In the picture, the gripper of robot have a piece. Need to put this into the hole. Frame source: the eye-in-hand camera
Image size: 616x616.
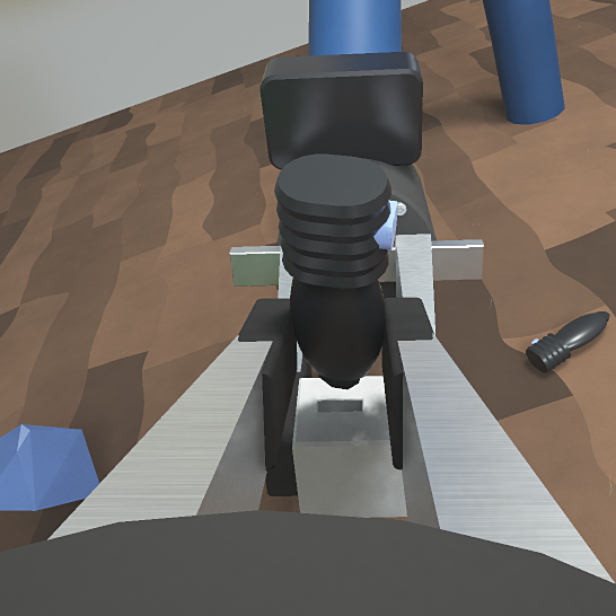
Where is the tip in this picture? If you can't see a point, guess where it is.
(340,386)
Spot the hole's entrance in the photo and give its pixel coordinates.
(339,405)
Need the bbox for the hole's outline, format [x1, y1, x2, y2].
[316, 398, 362, 411]
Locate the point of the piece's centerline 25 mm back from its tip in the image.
(337,313)
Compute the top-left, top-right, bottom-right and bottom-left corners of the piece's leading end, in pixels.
(332,384), (348,386), (347,389), (331,387)
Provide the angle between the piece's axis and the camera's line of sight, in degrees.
35°
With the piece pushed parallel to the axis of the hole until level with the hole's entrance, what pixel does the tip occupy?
(341,399)
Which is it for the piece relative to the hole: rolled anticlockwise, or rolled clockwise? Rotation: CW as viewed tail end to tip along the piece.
Clockwise
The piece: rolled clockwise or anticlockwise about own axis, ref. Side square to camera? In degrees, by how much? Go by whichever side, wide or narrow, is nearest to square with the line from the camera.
Clockwise, 13°
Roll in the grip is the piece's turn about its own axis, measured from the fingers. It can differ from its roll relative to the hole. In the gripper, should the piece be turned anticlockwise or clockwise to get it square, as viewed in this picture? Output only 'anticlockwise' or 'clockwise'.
anticlockwise
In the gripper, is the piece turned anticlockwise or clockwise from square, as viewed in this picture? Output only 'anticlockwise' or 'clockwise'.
clockwise
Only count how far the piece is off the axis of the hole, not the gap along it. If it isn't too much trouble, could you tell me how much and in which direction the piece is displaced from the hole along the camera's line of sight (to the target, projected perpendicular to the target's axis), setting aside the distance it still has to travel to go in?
1.6 mm away from the camera
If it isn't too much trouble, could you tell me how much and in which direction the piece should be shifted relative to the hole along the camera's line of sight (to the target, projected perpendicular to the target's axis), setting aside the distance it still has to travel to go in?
1.6 mm toward the camera
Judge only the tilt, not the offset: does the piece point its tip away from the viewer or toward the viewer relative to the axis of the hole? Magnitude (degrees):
Away, 11°
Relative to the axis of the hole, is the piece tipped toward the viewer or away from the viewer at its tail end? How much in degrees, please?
Toward, 11°
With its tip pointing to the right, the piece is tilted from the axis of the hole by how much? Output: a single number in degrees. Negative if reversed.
-1
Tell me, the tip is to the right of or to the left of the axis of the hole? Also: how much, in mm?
Right, 0.4 mm
